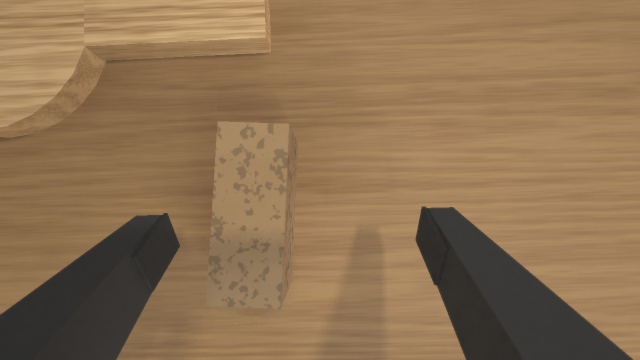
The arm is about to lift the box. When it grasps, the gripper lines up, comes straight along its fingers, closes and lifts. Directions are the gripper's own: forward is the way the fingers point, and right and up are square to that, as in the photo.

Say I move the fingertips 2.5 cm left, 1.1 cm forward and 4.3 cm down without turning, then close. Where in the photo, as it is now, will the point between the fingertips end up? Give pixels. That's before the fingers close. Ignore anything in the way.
[249, 283]

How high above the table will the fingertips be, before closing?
1.2 cm

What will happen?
It's held firmly, and lifts cleanly.

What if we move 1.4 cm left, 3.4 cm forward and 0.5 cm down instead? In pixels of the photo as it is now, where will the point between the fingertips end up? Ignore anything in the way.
[272, 186]

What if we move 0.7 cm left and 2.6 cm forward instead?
[282, 187]
